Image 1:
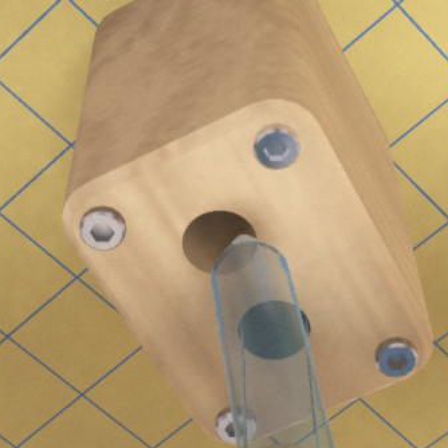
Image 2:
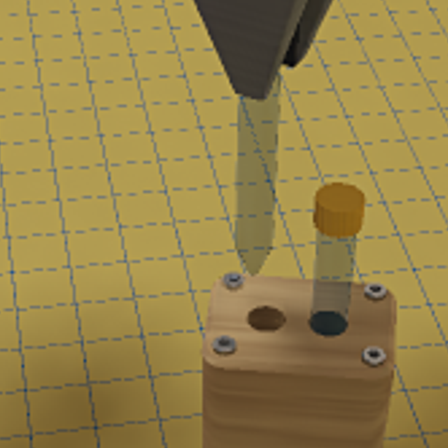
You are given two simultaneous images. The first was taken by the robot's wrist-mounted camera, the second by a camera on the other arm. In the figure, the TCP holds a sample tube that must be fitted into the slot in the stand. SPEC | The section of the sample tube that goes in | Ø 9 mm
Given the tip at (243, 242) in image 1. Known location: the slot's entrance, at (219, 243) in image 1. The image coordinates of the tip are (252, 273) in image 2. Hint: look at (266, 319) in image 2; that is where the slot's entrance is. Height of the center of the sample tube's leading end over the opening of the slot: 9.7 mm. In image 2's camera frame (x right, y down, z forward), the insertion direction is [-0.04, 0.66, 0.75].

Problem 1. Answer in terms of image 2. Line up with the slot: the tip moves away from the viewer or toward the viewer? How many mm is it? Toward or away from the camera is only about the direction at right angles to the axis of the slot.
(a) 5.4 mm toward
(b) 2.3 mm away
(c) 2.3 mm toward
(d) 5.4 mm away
a
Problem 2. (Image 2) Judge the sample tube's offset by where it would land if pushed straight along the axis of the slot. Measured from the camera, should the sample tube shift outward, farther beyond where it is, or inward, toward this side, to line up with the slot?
Inward
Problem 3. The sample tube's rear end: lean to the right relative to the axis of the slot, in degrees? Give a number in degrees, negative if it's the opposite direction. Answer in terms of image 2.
0
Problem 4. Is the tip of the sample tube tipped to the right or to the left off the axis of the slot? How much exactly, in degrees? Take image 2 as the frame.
0 deg
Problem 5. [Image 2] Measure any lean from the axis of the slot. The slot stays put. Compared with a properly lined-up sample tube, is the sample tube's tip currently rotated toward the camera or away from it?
The tip is rotated 5° toward the camera.
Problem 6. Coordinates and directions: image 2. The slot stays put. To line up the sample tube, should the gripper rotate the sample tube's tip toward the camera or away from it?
Rotate the tip 5° away from the camera.
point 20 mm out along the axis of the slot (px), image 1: (220, 333)
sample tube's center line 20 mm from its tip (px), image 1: (262, 332)
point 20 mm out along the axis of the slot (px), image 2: (269, 253)
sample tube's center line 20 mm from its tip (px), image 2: (255, 199)
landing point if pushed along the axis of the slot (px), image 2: (251, 304)
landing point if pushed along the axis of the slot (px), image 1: (242, 202)
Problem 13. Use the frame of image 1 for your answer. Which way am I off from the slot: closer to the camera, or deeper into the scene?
Closer to the camera.
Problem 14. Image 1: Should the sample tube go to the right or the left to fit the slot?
It should go to the left.
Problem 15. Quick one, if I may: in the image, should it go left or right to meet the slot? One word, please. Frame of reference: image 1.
left
